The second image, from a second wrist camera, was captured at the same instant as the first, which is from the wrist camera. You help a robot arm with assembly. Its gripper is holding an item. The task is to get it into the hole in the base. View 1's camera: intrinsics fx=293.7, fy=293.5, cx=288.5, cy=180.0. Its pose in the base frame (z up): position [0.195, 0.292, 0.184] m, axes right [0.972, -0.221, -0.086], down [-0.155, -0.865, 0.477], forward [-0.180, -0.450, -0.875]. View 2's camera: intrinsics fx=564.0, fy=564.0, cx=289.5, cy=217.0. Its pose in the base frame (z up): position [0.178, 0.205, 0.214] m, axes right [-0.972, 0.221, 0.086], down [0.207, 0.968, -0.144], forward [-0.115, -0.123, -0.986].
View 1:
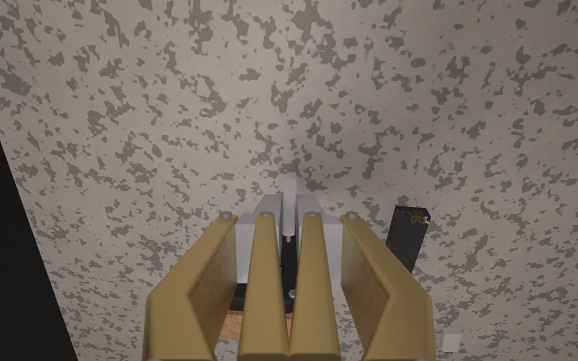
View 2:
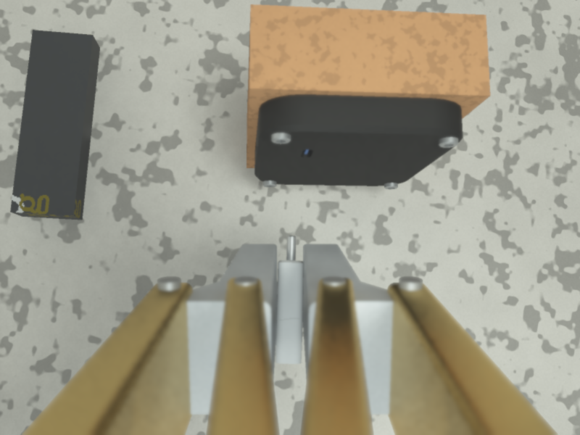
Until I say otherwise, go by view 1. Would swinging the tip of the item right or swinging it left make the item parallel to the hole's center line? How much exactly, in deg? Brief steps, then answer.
Tip at (288, 237)
30 mm back along its center line: (289, 191)
If it were straight, that would be at (288, 191)
The difference has a component of 1.5 px right
At about 1.98 px/mm, that's 1.5 / 1.98 = 0.8 mm
Its tail end leans asin(0.8 / 30) = 2° that way, so its tip points left
Answer: Right, 2°

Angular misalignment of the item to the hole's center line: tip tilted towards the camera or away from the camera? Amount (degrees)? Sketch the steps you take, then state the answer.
Tip at (288, 237)
30 mm back along its center line: (289, 191)
If it were straight, that would be at (288, 191)
The difference has a component of 0.1 px towards the camera
At about 1.01 px/mm, that's 0.1 / 1.01 = 0.1 mm
Its tail end leans asin(0.1 / 30) = 0° that way
Answer: 0°

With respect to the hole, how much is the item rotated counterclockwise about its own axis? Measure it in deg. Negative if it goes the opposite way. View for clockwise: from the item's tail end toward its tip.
5
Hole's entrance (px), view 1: (280, 270)
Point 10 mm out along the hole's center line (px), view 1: (280, 257)
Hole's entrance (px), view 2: (306, 153)
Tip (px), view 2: (291, 237)
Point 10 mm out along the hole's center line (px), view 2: (307, 188)
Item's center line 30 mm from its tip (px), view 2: (288, 346)
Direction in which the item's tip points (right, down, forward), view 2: [0.03, -0.99, 0.15]
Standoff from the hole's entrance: 23.9 mm
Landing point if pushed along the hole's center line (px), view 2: (291, 154)
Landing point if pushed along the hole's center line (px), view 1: (288, 269)

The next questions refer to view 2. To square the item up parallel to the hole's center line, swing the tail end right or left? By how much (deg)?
Right, 1°
